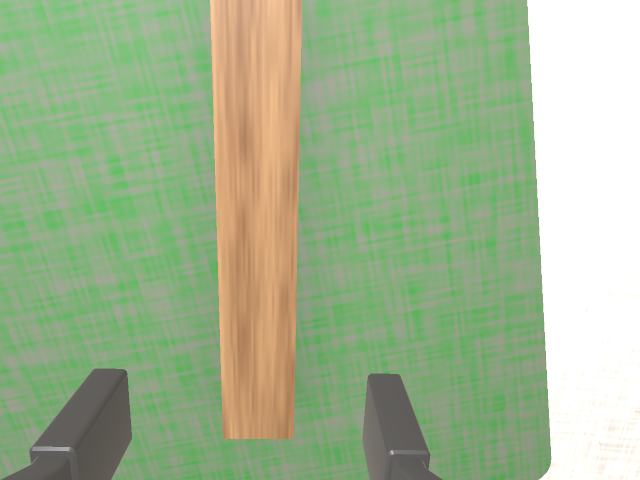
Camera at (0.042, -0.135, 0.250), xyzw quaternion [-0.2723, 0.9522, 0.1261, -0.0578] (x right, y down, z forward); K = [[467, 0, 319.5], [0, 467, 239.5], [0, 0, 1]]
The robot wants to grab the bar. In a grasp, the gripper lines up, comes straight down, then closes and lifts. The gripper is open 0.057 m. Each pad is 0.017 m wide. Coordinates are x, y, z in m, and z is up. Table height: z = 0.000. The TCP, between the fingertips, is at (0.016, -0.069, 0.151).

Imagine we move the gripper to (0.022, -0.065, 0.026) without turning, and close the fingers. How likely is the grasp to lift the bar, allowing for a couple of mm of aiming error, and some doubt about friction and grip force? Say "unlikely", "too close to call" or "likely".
too close to call

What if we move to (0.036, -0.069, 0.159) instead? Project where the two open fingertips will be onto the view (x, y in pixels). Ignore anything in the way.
(33, 386) and (295, 390)

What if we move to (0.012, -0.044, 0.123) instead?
(138, 415) and (320, 417)

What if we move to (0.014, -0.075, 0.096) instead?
(198, 301) and (358, 305)

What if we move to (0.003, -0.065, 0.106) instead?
(207, 350) and (373, 354)

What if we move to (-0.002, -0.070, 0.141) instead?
(208, 409) and (418, 412)

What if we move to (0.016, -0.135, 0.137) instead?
(273, 164) and (504, 174)
